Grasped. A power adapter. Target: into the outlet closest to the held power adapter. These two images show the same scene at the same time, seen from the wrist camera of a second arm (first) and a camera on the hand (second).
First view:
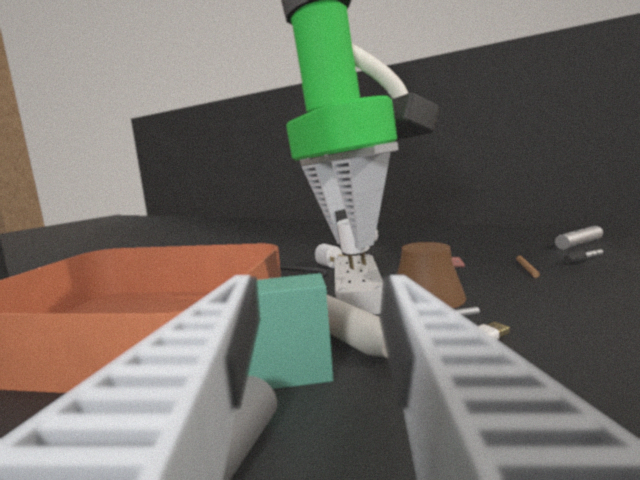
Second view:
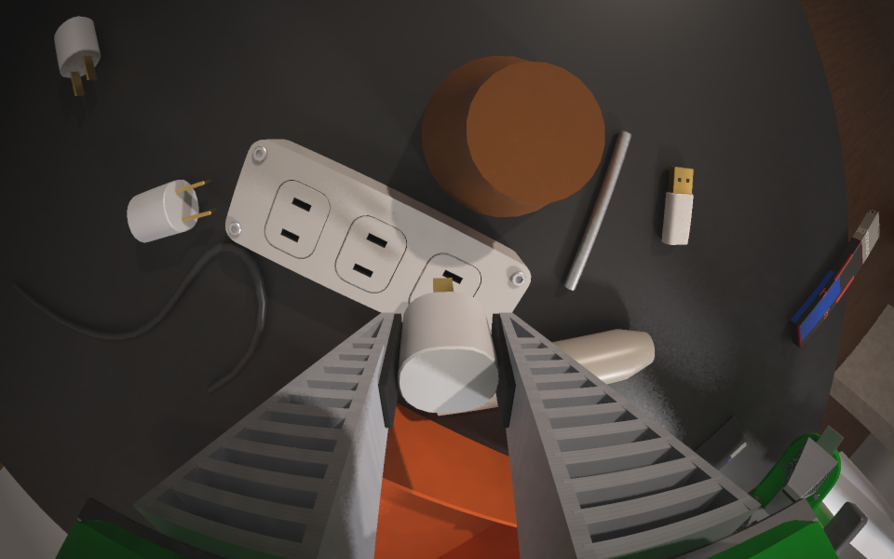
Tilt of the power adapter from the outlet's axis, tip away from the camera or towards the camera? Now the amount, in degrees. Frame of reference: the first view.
Away, 4 degrees
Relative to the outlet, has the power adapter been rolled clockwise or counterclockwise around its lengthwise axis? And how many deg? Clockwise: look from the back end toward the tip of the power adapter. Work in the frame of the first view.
Counterclockwise, 28 degrees
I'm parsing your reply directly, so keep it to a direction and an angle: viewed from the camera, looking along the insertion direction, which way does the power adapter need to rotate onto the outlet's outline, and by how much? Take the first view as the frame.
clockwise 28°
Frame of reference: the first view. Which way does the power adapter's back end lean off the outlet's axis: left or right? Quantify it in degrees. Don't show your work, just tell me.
Left, 6 degrees
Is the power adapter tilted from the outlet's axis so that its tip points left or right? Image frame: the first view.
Right
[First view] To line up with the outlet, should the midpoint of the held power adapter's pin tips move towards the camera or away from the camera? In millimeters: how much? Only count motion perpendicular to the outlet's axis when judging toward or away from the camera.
Towards, 3 mm
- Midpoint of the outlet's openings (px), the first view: (356, 281)
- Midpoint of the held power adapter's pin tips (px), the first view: (358, 267)
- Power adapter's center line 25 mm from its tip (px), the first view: (353, 240)
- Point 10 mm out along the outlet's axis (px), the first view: (355, 270)
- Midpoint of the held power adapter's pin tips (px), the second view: (442, 296)
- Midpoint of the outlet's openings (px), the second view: (444, 291)
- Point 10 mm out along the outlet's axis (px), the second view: (445, 302)
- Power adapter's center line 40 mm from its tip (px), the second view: (448, 376)
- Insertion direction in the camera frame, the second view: [-0.04, -0.36, 0.93]
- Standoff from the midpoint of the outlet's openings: 12 mm
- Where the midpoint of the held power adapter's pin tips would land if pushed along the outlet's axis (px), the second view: (441, 283)
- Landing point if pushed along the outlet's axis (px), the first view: (358, 280)
